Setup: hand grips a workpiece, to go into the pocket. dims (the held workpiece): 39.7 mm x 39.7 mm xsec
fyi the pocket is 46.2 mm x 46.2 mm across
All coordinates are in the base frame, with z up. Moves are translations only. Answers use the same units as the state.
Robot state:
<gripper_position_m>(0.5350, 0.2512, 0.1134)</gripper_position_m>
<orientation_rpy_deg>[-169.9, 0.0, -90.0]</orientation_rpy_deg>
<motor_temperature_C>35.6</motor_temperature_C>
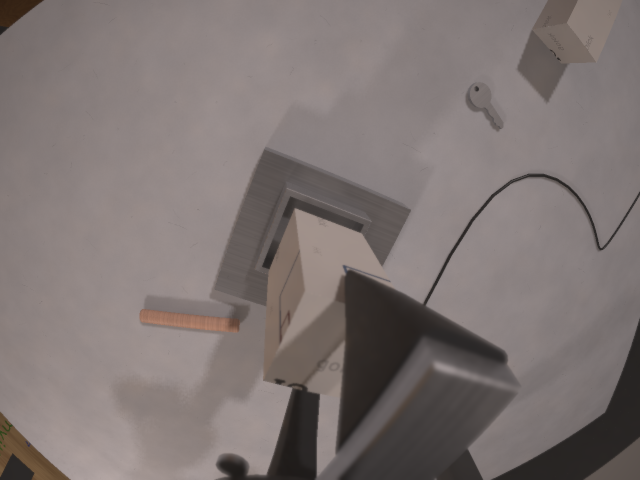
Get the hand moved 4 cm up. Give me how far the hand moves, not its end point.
(0.0000, 0.0000, 0.0400)
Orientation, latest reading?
[-169.9, 0.0, -90.0]
